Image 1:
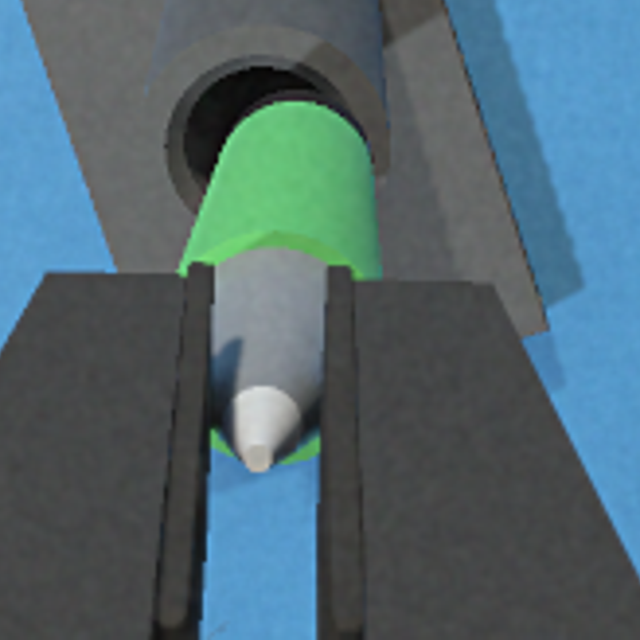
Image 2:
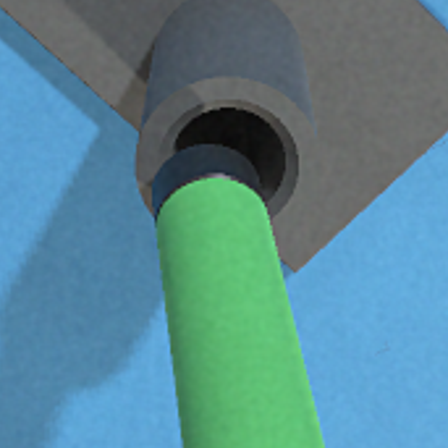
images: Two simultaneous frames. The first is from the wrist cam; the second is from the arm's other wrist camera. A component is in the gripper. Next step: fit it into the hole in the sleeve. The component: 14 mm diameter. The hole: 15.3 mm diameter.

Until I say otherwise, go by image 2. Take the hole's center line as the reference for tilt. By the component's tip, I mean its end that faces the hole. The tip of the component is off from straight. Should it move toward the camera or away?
away
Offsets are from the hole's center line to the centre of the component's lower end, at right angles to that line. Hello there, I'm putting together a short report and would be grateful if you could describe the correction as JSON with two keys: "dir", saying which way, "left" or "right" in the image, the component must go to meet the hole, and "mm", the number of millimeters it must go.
{"dir": "right", "mm": 2.9}
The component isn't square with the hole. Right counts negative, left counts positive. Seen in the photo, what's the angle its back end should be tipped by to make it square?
6°
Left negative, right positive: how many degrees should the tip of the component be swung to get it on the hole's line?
6°
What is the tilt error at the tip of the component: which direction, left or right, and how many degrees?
Left, 6°
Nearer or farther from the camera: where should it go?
nearer
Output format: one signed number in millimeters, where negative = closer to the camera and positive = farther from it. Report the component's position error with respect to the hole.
1.6
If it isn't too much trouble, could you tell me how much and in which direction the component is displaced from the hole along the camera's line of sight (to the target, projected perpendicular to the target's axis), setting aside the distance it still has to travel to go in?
1.6 mm away from the camera
